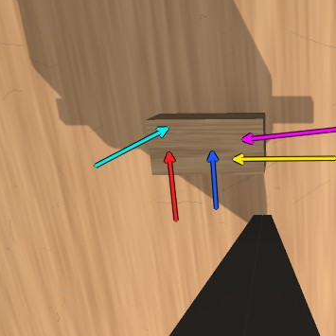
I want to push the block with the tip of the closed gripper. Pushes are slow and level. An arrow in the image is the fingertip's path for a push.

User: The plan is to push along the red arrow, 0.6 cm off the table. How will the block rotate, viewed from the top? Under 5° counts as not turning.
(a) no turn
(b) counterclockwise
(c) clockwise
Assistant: c
